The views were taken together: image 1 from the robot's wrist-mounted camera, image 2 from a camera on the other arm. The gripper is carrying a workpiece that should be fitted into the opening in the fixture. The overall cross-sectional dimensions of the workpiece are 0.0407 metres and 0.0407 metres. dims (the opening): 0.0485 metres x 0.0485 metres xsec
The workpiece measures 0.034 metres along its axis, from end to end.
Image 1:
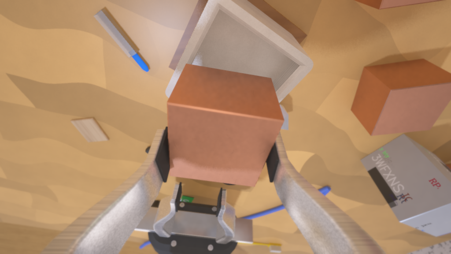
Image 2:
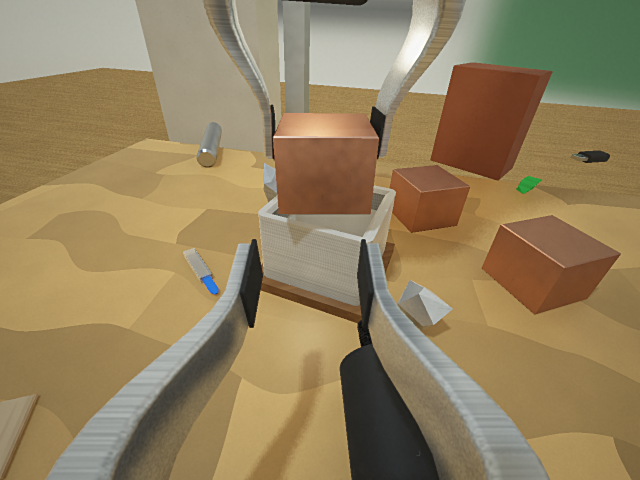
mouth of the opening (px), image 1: [235, 80]
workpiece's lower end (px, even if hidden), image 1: [222, 105]
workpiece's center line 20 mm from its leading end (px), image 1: [220, 130]
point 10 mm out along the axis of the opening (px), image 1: [235, 90]
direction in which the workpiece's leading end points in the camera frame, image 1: [0.04, -0.64, 0.77]
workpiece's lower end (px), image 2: [324, 194]
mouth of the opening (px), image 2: [331, 201]
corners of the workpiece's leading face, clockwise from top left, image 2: [287, 178], [359, 179], [369, 214], [280, 214]
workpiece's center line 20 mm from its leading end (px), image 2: [324, 155]
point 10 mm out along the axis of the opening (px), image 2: [333, 184]
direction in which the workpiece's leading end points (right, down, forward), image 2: [-0.01, 0.83, 0.56]
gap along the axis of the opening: 9.3 mm
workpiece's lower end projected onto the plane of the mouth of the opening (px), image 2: [323, 211]
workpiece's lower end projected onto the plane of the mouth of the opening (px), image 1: [223, 96]
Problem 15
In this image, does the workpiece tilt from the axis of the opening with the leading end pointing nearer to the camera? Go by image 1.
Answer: no
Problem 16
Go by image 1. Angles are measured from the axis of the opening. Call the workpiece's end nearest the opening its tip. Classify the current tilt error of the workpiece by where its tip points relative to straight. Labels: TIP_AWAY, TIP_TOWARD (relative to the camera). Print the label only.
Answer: TIP_AWAY
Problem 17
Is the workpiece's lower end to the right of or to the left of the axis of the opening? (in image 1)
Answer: left
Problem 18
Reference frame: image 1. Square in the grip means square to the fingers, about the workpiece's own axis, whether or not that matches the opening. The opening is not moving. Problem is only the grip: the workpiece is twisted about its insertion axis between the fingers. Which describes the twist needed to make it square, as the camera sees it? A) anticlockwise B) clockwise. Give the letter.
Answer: A
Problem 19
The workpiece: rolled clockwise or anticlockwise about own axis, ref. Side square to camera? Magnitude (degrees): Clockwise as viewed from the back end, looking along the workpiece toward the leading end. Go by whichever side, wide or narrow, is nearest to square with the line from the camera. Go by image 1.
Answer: 4 degrees clockwise
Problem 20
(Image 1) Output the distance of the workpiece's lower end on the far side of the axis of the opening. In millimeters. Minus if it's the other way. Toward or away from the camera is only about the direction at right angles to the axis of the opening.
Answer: 10.0
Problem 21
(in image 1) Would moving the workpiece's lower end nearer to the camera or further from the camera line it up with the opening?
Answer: nearer
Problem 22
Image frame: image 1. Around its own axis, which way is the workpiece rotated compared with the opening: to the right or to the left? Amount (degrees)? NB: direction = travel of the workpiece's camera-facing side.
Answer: 23 degrees left
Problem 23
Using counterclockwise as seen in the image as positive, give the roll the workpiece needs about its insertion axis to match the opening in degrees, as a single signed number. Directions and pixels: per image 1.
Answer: -23
